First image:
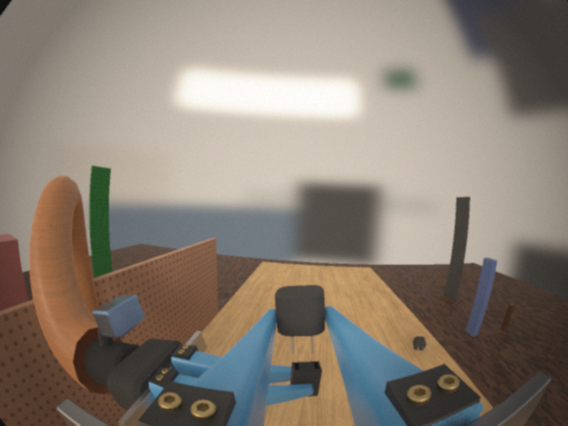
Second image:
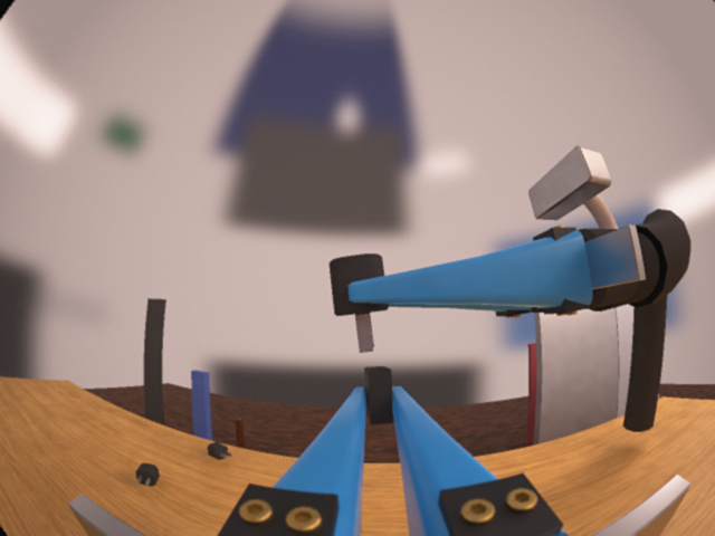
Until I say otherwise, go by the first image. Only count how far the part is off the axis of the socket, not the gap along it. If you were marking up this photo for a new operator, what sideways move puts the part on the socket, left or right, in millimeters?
Right, 3.5 mm
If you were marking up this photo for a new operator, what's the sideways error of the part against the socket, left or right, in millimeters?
Left, 3.5 mm
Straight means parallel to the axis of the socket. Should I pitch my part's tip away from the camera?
Yes.
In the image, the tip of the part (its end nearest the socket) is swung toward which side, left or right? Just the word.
right
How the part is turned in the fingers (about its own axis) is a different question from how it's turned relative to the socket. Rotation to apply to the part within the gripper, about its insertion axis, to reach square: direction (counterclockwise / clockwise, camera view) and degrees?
counterclockwise, 5°
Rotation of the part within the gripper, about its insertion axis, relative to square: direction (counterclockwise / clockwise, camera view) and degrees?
clockwise, 5°
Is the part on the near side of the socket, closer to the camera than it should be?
No
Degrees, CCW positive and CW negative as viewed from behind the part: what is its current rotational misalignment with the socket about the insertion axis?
-10°
